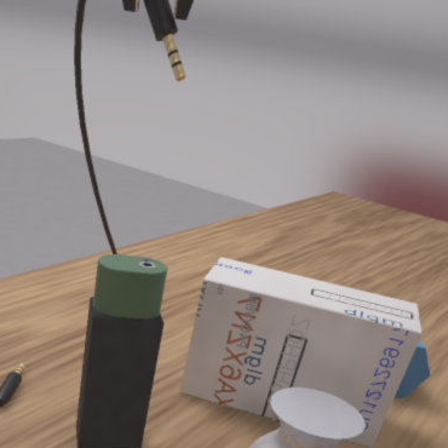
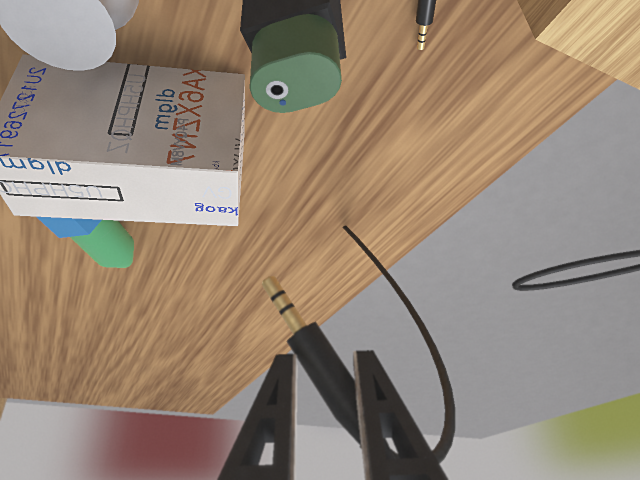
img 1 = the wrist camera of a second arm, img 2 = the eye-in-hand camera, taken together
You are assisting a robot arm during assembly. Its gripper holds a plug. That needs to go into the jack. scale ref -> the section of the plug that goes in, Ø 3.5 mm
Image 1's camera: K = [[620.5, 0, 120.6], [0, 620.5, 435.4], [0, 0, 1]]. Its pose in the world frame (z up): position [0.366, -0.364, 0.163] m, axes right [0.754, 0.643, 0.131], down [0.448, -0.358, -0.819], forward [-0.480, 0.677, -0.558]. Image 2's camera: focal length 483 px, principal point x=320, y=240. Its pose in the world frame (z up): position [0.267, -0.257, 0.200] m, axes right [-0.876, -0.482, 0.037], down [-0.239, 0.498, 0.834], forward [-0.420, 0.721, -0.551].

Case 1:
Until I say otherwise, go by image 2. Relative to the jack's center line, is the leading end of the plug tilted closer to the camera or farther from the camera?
Closer
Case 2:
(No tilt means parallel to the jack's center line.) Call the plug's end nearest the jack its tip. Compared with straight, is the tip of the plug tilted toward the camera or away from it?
The tip is tilted 11° toward the camera.
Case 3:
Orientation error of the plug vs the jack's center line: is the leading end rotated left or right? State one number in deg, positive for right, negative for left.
-33
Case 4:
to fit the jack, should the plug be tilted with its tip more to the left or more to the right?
right
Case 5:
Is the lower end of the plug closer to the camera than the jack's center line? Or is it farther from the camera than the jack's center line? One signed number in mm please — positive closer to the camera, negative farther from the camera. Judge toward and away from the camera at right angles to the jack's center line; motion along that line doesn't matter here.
-0.4
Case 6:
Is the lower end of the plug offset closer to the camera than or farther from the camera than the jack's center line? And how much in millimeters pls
Farther, 0.4 mm
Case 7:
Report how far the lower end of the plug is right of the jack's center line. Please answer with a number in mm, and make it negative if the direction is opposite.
-1.4
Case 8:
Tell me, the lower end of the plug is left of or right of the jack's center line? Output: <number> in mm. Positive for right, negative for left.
-1.4
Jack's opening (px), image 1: x=147, y=264
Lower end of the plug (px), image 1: x=181, y=79
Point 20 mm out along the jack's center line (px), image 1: x=155, y=212
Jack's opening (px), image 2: x=277, y=90
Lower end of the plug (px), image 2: x=267, y=278
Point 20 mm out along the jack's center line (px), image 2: x=276, y=138
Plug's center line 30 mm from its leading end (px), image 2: x=343, y=397
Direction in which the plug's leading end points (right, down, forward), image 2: [-0.55, -0.79, 0.26]
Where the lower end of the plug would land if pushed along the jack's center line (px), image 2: x=272, y=90
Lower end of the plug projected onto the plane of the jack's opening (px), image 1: x=151, y=265
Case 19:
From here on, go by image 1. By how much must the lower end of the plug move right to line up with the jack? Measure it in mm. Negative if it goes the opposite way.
-1.5
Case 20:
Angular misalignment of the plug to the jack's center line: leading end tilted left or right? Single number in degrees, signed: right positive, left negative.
30
